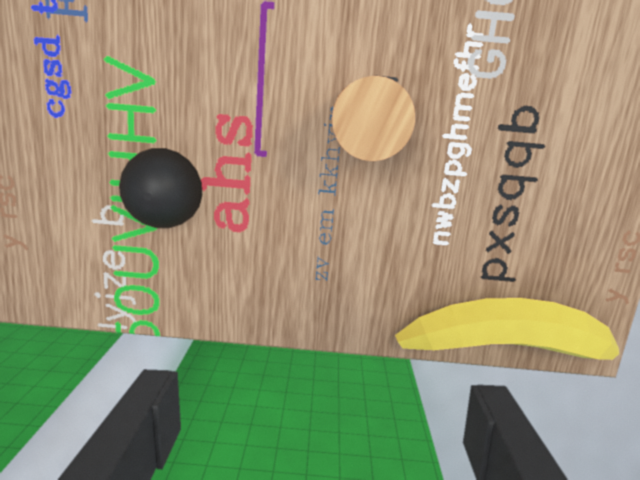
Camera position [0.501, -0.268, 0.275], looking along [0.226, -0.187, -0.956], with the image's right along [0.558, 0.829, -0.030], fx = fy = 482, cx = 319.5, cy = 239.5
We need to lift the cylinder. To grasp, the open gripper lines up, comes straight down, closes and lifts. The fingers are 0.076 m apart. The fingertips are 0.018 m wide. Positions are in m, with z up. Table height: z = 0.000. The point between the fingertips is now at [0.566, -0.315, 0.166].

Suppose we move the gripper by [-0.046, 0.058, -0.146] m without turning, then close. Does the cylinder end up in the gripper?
Yes.

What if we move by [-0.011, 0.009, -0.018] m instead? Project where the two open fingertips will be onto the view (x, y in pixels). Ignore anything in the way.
[199, 323] and [459, 335]

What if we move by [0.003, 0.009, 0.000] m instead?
[212, 392] and [501, 406]
